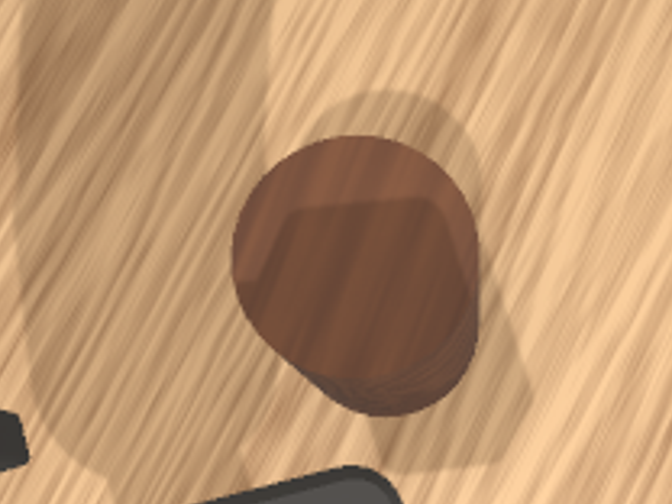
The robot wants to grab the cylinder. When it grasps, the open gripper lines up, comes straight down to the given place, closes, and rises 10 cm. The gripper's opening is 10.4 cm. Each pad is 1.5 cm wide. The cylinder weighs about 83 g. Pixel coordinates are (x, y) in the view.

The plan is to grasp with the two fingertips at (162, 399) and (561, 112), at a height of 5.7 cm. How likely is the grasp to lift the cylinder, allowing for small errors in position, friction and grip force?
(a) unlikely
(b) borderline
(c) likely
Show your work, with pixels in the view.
Way in: clear.
The fingers overlap it by 1.8 cm from their tips.
Width at the pads: 4.8 cm
Once gripped, the pads press on it head-on.
Weight: about 83 g
Center of mass: (373, 295), 0.4 cm horizontally from the middle of where it's gripped
The pads can hold that.
Answer: c
